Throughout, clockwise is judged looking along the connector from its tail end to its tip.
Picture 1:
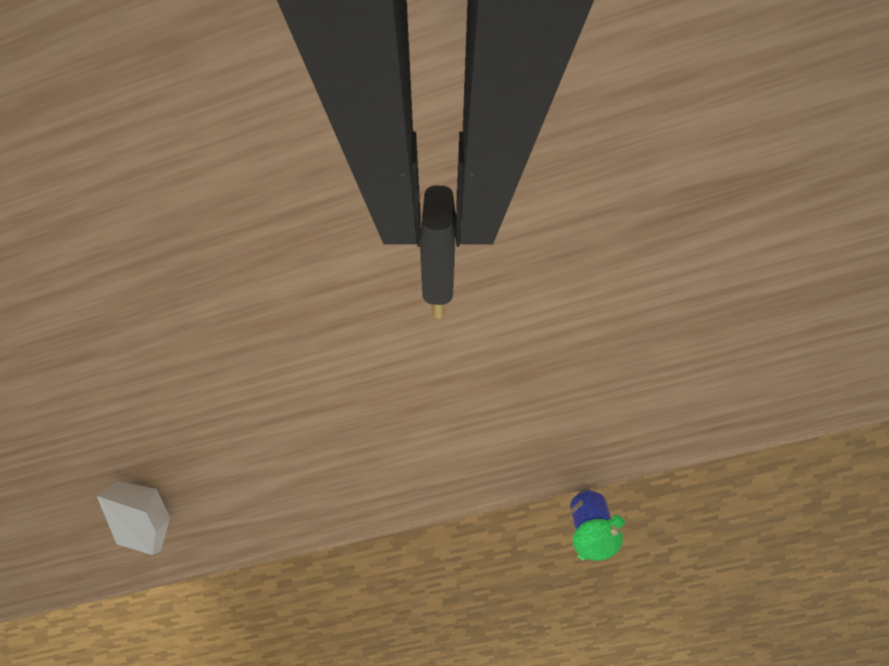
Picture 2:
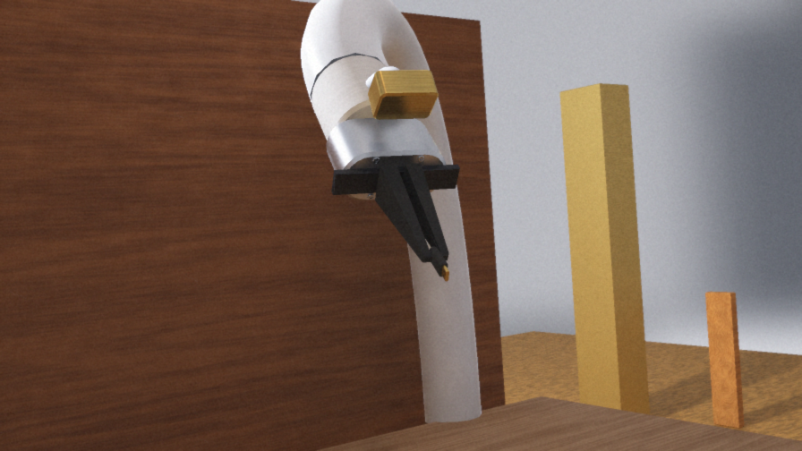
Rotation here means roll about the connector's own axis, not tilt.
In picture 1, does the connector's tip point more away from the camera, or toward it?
Away

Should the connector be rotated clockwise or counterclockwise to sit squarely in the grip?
Counterclockwise
